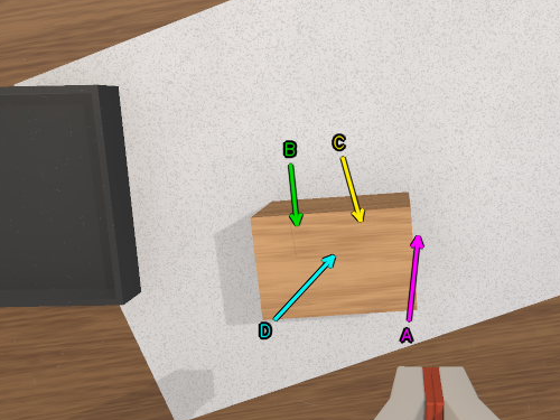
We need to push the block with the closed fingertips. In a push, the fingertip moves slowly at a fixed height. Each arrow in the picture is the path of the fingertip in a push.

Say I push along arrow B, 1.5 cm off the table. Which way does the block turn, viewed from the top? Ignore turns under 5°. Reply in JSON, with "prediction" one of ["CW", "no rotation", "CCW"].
{"prediction": "CCW"}

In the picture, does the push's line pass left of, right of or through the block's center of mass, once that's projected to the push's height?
Left of it

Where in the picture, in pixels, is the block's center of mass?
(340, 252)
